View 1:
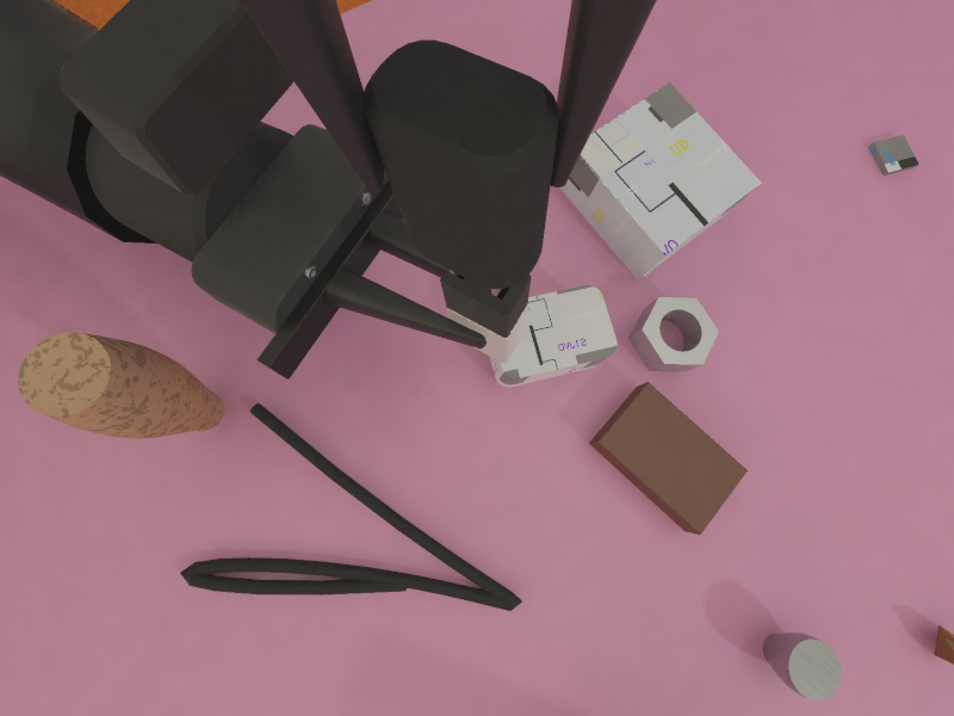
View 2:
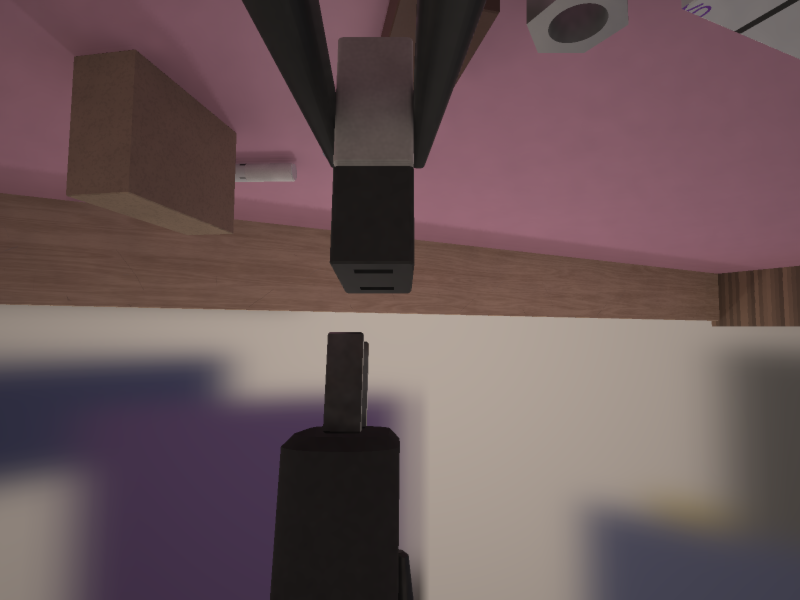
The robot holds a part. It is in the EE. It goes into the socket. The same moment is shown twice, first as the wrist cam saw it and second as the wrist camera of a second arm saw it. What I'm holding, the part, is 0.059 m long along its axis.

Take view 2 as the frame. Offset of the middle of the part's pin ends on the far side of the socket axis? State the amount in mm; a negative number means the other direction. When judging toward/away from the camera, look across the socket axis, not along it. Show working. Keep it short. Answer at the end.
View 2: tip at (350, 337), socket at (375, 280)
View 1: tip at (479, 275), socket at (485, 278)
Let g be the gap along the axis, d the offset away from view 2's camera, and s the offset to the right in view 2
s ≈ -4.7 mm
In view 2 it looks 11.0 mm out along the axis: 0.97 g + 0.26 d + 0.01 s = 11.0
In view 1 it looks -1.6 mm across the axis (right is positive): 0.79 d + 0.62 s = -1.6
Solving: g = 10.9 mm, d = 1.7 mm
=> +1.7
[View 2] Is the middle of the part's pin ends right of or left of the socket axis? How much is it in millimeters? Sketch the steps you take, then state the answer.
Tip at (350, 337), socket at (375, 280)
Gap along the axis ≈ 11.0 mm
Pushed straight in, it lands at (351, 282)
Its miss has a component of 23.7 px left
Scale that way ≈ 5.08 px/mm
Offset = 23.7 / 5.08 = 4.7 mm
=> Left, 4.7 mm
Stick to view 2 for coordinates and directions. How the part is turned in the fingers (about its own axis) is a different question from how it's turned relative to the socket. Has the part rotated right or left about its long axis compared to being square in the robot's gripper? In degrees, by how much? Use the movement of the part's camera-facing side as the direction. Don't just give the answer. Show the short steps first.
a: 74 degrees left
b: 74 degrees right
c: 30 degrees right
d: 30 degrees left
Across its tip, its midline runs from (333, 337) to (366, 337)
Square in the fingers, that would run from (337, 338) to (363, 336)
So it's rolled about 30° right
=> c
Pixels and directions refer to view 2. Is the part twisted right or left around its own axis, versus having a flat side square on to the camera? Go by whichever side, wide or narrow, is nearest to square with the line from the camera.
Left
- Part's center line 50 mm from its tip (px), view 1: (463, 138)
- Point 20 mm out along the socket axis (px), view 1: (483, 241)
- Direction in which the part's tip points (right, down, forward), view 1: [0.06, 0.30, 0.95]
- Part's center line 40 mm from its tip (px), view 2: (341, 568)
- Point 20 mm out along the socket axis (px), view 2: (374, 384)
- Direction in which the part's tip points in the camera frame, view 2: [0.01, -0.97, 0.23]
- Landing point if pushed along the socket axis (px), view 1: (480, 293)
